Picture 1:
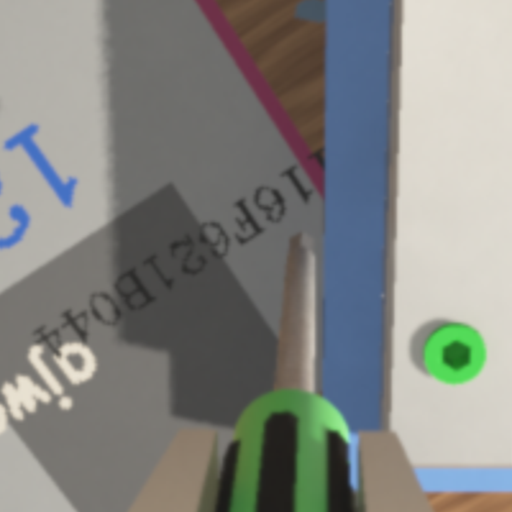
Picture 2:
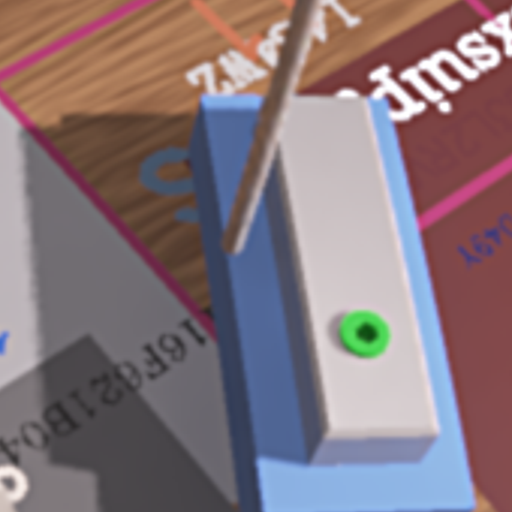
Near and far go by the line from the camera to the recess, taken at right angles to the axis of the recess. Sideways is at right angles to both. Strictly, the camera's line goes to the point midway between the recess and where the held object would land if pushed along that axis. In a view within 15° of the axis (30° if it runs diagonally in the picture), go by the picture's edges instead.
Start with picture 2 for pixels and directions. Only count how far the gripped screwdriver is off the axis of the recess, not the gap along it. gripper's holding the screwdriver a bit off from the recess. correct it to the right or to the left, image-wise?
to the right
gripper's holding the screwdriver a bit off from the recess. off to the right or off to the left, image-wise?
to the left
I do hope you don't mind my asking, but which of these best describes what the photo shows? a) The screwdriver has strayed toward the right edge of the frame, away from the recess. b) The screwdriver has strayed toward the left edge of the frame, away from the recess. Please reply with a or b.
b
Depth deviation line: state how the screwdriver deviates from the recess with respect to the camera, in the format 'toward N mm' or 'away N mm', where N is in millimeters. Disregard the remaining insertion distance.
away 4.6 mm
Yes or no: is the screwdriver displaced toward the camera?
No
